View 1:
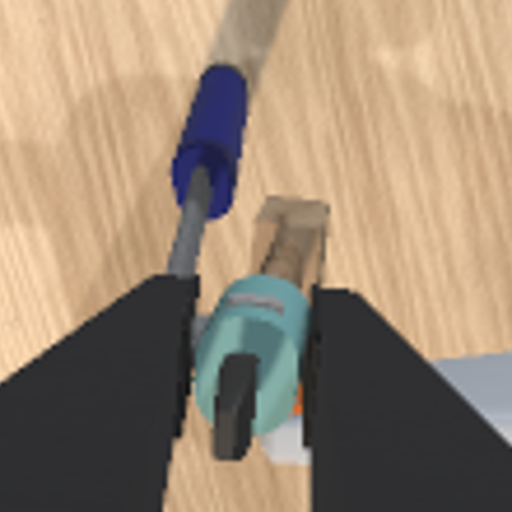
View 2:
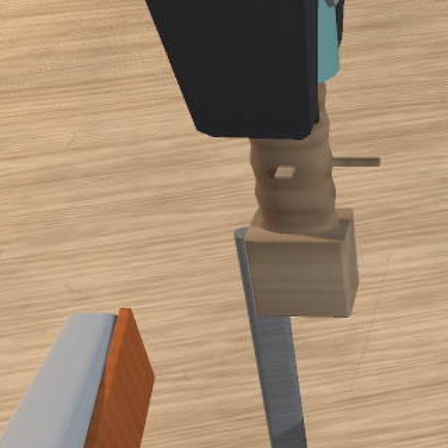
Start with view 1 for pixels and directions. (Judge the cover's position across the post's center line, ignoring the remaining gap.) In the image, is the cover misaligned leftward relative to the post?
No

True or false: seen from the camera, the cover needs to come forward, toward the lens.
False

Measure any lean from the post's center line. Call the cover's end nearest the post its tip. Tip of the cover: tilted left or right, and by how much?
Right by 6°

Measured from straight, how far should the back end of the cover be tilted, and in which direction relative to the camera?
2°, toward the camera

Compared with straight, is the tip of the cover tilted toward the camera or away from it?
The tip is tilted 2° toward the camera.

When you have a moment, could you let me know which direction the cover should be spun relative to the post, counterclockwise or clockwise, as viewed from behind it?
Counterclockwise
